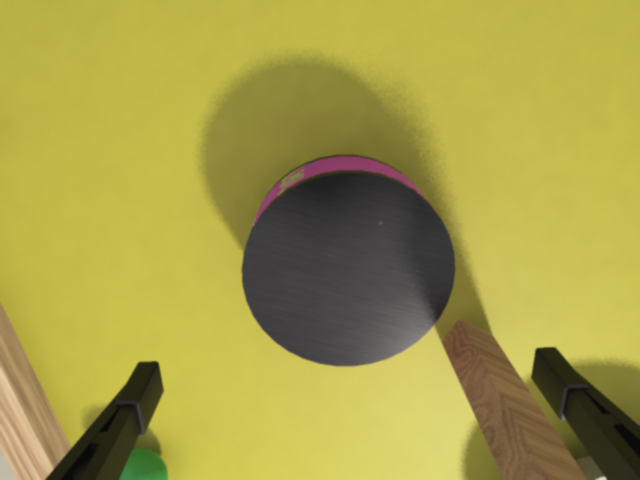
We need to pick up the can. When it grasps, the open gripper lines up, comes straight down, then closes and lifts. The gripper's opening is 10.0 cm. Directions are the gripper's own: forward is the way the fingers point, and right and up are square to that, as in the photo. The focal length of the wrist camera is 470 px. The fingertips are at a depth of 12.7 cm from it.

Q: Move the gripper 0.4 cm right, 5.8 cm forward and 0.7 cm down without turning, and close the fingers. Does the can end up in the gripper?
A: No.

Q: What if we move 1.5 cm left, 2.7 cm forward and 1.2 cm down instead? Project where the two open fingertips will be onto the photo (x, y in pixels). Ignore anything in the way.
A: (145, 357) and (446, 346)

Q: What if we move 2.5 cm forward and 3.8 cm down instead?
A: (200, 421) and (486, 410)
